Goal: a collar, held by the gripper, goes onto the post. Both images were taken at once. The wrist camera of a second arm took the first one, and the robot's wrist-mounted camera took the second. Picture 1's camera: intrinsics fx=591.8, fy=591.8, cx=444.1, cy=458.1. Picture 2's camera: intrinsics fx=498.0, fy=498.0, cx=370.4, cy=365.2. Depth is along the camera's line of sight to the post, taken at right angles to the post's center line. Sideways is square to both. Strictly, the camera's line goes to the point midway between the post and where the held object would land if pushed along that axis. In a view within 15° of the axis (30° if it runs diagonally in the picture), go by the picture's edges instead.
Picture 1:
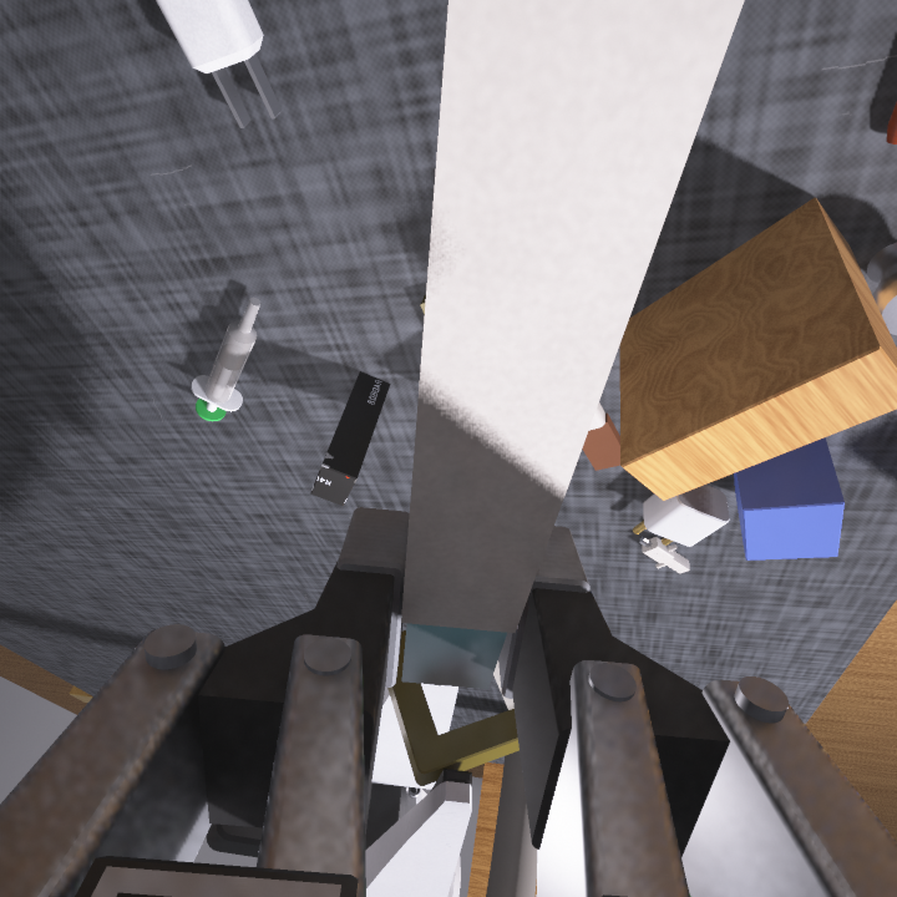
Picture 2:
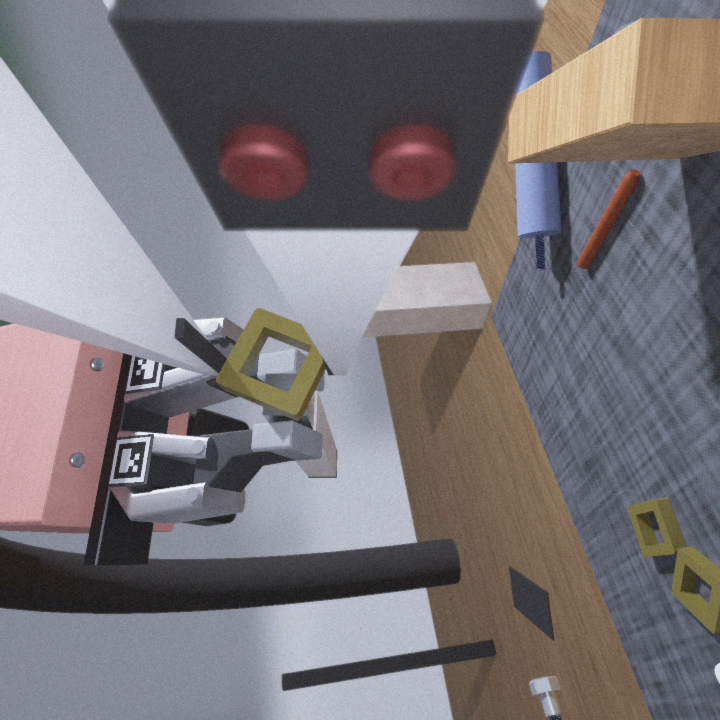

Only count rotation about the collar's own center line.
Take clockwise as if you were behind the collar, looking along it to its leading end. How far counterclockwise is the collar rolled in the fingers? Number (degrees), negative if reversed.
-23
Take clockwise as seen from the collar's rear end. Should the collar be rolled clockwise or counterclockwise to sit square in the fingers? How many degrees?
23 degrees counterclockwise
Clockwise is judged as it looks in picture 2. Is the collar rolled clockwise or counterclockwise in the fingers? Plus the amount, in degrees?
23 degrees clockwise
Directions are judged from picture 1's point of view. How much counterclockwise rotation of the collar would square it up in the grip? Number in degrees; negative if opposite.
-23
